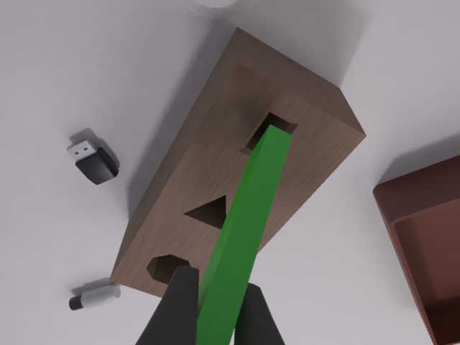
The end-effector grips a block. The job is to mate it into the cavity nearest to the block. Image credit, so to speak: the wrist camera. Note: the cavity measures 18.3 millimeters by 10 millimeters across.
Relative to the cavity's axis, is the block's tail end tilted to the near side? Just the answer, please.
No

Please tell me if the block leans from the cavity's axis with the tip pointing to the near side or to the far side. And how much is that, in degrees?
Near side, 9 deg

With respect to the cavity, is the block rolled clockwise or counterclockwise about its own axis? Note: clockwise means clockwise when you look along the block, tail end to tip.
Counterclockwise

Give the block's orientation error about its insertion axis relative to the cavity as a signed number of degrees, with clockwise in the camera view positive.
-7°

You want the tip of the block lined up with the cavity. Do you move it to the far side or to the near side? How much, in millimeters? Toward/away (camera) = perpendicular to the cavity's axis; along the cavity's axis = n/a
Far side, 2 mm

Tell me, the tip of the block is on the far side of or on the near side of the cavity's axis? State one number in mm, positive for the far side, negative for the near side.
-2

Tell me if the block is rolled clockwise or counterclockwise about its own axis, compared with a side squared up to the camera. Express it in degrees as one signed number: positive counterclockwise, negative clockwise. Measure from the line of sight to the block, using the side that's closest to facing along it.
-11

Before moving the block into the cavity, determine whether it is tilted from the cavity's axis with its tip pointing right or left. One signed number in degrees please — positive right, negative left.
19

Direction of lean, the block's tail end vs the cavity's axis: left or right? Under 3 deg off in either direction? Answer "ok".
Left
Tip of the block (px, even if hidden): x=271, y=143
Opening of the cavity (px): x=267, y=138
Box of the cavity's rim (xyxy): [245, 114, 291, 159]
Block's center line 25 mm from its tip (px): x=254, y=192
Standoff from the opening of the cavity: 8 mm
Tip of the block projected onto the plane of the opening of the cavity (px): x=270, y=132
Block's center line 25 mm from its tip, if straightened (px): x=278, y=183
